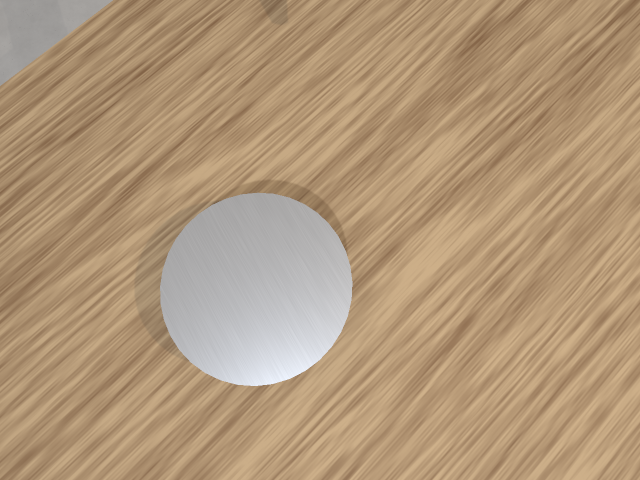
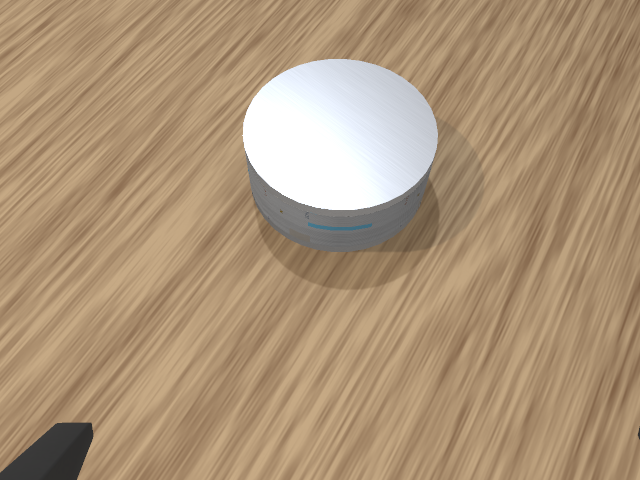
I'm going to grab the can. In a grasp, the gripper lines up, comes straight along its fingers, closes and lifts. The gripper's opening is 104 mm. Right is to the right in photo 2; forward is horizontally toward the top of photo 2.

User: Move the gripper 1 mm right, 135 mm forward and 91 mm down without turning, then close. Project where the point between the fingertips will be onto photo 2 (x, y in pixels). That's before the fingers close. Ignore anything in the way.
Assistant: (339, 158)

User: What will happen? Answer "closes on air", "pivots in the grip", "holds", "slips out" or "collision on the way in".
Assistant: holds
